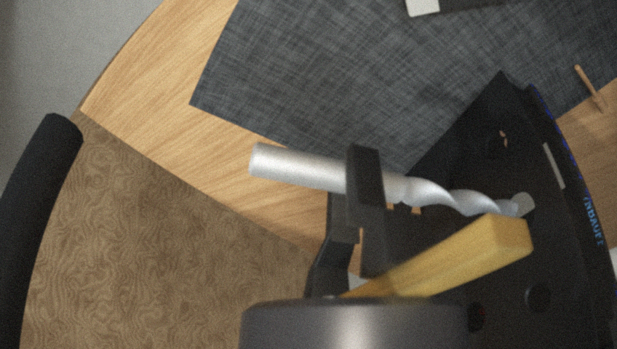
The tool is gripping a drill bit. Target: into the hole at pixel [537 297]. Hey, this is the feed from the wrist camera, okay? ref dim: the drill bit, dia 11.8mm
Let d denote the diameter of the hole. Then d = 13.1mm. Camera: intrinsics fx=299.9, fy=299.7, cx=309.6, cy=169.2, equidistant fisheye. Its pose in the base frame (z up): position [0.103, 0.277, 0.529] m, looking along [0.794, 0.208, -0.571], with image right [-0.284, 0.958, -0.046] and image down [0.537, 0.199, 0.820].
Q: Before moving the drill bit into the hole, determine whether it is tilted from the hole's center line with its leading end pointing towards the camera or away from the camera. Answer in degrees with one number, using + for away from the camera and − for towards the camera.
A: 0
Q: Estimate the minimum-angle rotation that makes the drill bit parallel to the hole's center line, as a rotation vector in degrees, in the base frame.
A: [0, 0, 0]
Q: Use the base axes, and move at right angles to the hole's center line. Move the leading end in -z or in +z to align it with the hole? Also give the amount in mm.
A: +z, 45 mm
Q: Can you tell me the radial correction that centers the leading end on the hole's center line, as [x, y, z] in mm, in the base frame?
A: [-1.1, 0.0, 44.8]
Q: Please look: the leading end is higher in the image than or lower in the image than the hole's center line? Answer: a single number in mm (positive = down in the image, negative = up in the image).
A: -40
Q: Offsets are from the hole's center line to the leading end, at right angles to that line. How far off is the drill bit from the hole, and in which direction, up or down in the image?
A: 40 mm up
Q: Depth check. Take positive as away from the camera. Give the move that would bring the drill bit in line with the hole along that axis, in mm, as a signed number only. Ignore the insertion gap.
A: -19
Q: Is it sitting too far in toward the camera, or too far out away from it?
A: Too far out away from it
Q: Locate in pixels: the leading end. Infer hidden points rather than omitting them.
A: x=512, y=212
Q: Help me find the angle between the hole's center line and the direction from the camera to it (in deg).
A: 32°
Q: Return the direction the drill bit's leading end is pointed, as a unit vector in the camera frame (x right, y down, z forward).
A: [0.96, 0.20, 0.21]
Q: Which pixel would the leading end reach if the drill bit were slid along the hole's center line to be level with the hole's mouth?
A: x=516, y=212
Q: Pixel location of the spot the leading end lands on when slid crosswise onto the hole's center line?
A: x=533, y=298
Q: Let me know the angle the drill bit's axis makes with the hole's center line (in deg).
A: 0°
